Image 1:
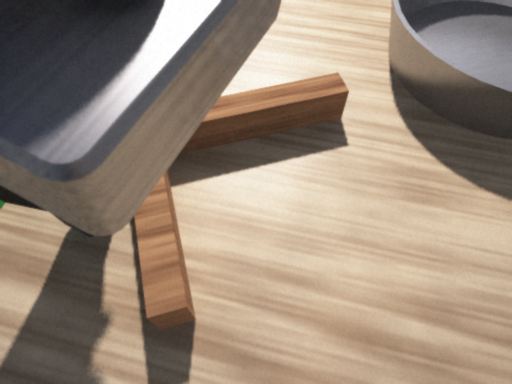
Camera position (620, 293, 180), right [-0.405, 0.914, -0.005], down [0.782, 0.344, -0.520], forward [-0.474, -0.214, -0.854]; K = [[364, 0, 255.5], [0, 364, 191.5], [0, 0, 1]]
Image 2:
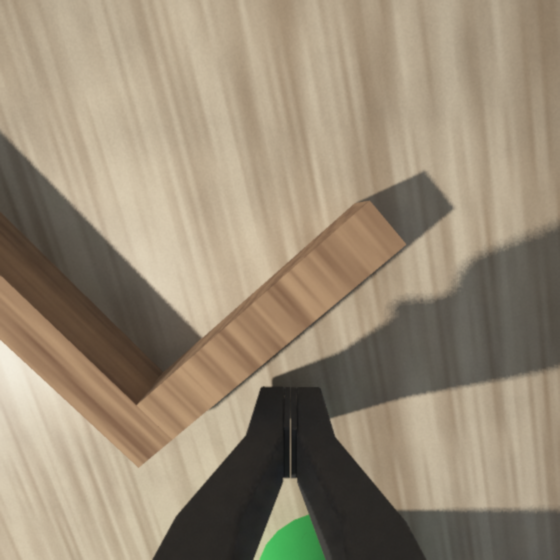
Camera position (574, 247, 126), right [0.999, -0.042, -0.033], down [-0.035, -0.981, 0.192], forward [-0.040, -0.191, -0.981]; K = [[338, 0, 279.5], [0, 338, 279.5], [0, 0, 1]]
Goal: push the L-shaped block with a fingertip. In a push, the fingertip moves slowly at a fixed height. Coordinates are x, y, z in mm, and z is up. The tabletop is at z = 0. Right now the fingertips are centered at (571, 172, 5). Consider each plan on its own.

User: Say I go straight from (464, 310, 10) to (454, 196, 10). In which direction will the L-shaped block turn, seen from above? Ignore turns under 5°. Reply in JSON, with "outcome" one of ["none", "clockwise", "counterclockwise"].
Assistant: {"outcome": "counterclockwise"}

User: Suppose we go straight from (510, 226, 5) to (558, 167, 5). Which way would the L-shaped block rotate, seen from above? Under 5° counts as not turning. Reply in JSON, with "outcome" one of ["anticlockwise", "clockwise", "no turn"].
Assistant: {"outcome": "no turn"}

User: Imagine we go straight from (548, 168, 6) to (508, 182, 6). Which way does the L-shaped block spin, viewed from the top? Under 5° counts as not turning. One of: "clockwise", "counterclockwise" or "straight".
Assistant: clockwise

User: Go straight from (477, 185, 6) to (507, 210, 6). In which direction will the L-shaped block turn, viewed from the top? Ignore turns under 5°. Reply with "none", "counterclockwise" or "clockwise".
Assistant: none

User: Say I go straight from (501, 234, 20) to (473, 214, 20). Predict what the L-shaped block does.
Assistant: It slides, and turns counterclockwise by about 15° (seen from above).

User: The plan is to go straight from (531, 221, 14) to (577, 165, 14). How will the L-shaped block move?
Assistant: It slides, and turns clockwise by about 15° (seen from above).

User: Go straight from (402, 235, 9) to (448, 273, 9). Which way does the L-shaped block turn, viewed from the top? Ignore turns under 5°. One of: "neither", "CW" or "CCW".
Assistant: CW

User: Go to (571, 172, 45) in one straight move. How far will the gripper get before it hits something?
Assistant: All the way

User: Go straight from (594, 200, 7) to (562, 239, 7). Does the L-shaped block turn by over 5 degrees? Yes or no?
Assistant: Yes

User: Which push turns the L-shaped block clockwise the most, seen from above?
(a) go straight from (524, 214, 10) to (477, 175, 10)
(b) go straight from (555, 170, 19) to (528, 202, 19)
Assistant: (a)

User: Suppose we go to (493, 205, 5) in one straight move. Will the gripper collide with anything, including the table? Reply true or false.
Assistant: true
